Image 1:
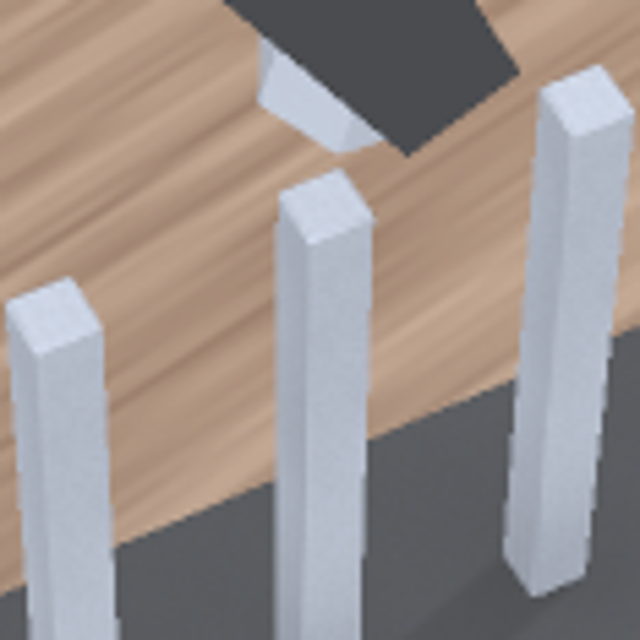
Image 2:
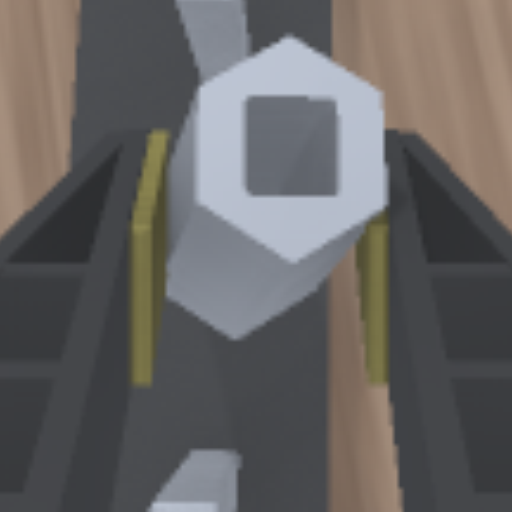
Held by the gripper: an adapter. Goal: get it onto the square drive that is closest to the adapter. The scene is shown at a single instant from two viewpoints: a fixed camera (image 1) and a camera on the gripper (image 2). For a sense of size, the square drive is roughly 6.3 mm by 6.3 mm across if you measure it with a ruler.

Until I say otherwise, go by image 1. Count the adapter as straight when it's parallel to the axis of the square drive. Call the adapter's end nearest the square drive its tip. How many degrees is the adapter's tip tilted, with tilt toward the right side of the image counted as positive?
-12°

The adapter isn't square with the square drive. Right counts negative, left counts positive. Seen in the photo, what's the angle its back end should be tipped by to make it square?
12°

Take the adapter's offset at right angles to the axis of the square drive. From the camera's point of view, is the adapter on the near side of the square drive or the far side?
The near side.

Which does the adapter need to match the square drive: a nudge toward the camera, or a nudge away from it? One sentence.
It needs a nudge away from the camera.

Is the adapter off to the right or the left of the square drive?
It's off to the right.

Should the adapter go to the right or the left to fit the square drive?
It should go to the left.
